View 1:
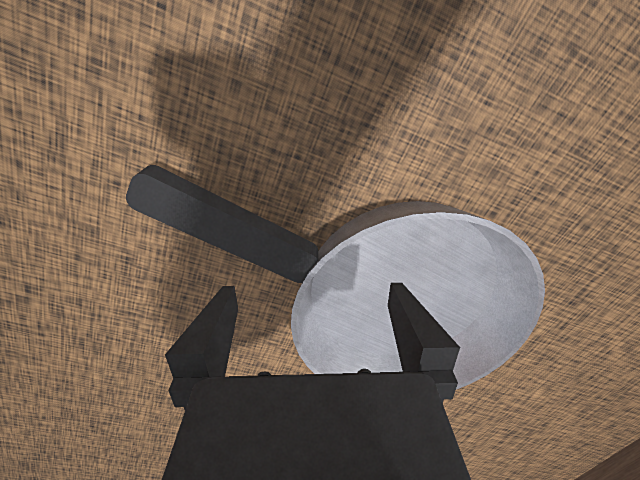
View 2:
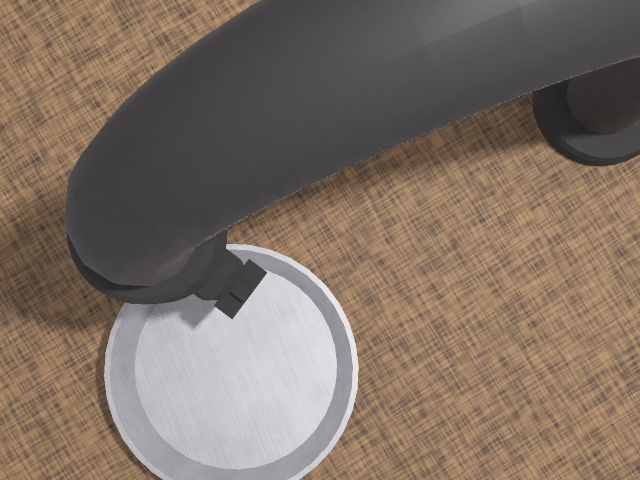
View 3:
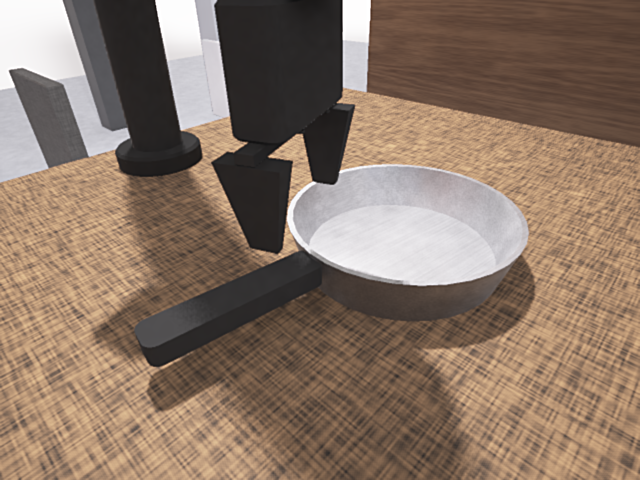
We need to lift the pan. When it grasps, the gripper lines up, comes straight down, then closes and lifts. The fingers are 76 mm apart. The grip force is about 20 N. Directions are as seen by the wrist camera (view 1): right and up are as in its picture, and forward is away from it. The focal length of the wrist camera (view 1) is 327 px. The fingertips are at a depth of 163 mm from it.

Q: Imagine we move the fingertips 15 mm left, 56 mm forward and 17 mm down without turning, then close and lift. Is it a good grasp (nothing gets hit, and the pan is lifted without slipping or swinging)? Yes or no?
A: No
